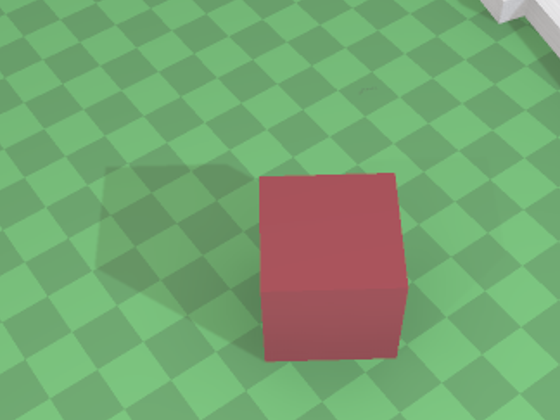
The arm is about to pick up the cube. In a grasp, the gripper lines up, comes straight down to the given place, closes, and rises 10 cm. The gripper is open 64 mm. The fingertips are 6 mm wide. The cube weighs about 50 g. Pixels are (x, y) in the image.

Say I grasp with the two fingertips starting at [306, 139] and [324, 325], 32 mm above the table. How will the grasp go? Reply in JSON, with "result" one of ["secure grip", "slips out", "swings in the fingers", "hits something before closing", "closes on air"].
{"result": "secure grip"}
